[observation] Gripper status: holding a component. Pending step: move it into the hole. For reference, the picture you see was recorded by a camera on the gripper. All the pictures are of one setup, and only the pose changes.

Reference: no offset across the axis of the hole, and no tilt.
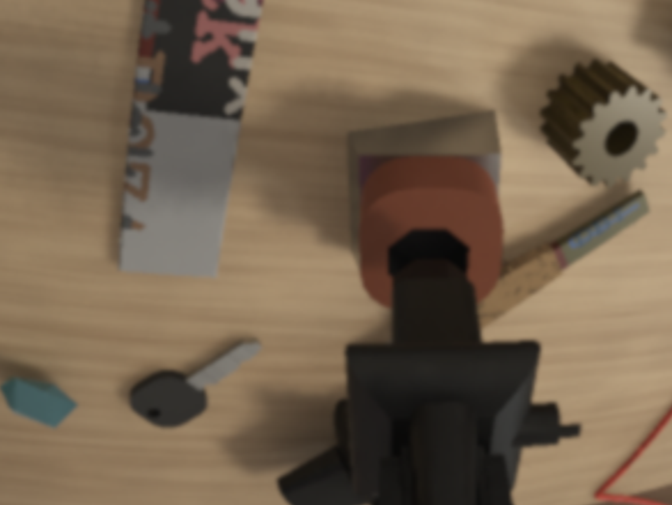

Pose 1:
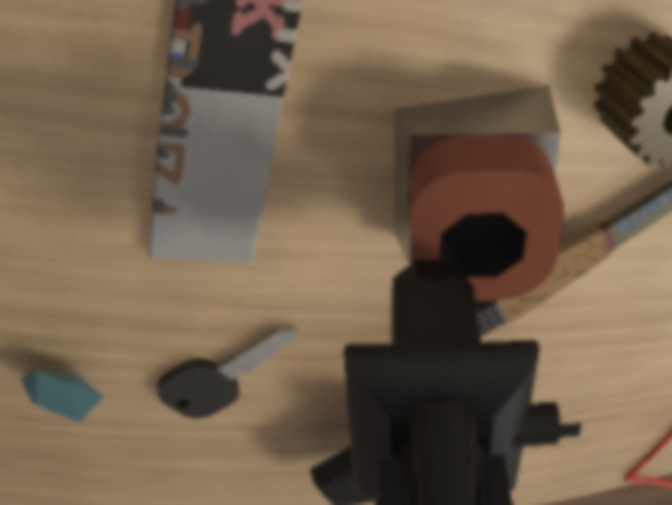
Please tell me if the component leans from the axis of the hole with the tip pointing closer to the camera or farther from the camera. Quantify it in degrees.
farther, 2 deg

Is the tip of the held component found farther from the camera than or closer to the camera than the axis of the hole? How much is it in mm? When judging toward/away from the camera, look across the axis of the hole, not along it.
farther, 7.3 mm

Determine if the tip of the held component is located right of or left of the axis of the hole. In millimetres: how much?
left, 11.2 mm
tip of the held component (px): (429, 286)
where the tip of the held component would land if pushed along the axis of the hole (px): (429, 277)
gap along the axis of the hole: 2.5 mm

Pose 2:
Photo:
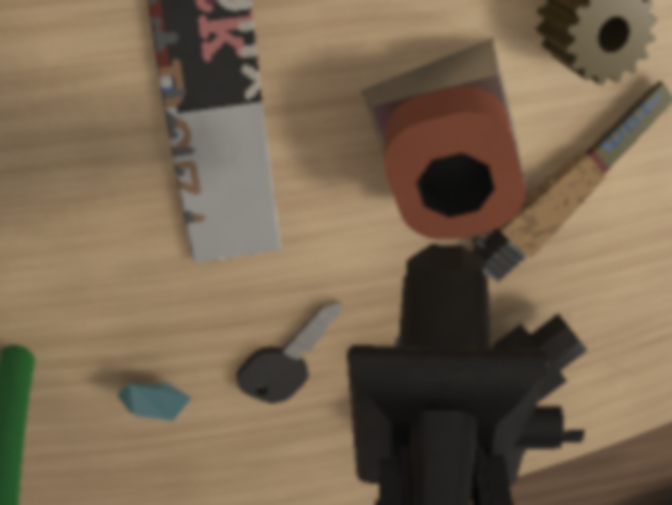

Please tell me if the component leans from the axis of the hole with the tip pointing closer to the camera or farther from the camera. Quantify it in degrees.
closer, 5 deg

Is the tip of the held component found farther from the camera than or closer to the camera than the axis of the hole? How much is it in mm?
farther, 0.4 mm

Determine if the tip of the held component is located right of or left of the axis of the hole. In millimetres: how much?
left, 4.3 mm
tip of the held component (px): (444, 269)
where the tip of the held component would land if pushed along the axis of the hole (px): (437, 189)
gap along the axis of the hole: 27.9 mm

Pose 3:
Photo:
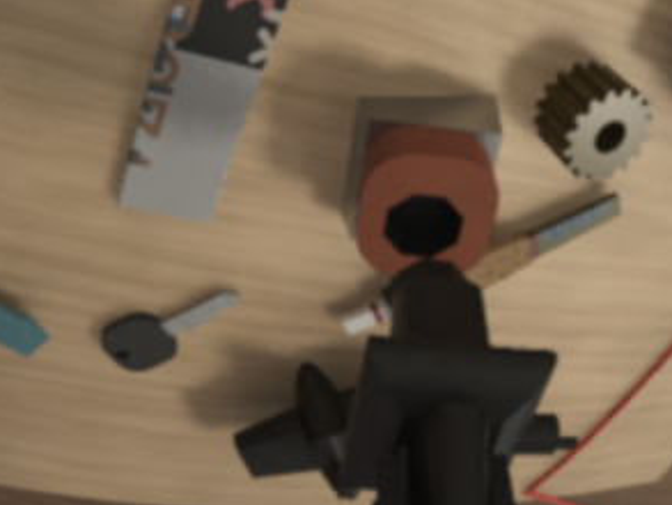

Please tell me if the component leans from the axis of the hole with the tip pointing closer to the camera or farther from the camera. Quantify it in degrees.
0 deg

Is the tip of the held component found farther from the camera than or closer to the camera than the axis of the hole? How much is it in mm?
farther, 1.5 mm

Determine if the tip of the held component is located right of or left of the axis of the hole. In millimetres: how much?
right, 0.6 mm
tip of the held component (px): (430, 286)
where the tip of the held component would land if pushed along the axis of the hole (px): (426, 232)
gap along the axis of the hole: 18.4 mm

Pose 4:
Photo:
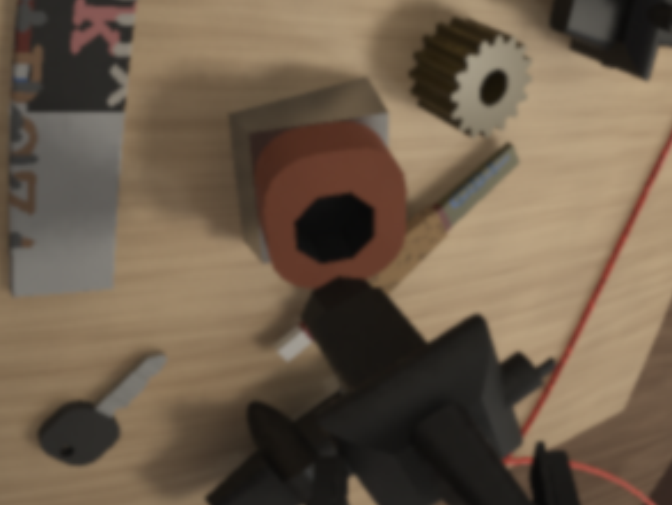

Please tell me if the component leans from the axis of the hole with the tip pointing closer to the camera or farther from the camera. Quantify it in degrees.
closer, 3 deg

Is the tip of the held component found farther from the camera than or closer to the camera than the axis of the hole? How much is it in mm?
farther, 7.1 mm

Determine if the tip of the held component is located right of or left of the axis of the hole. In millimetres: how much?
left, 5.9 mm
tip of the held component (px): (336, 306)
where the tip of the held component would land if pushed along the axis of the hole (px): (319, 264)
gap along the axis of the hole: 14.3 mm

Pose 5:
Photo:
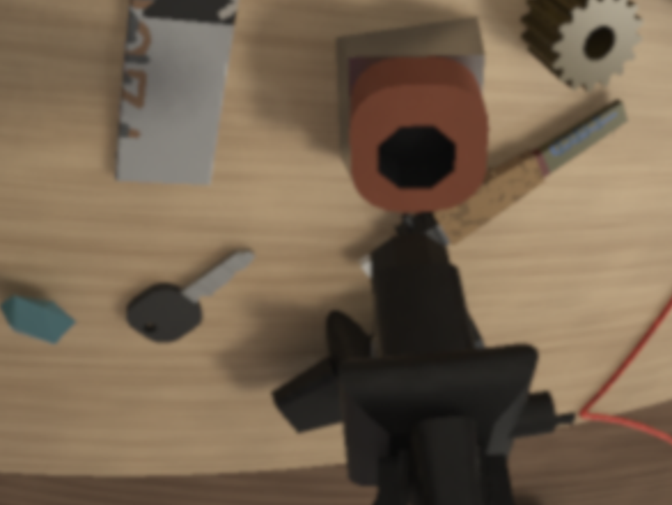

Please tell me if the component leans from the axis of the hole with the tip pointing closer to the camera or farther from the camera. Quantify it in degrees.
closer, 7 deg

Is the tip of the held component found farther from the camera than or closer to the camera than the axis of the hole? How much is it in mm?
farther, 5.2 mm

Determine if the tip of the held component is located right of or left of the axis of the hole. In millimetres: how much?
left, 3.7 mm
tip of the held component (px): (408, 258)
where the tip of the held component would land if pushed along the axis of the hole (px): (401, 179)
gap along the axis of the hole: 26.0 mm
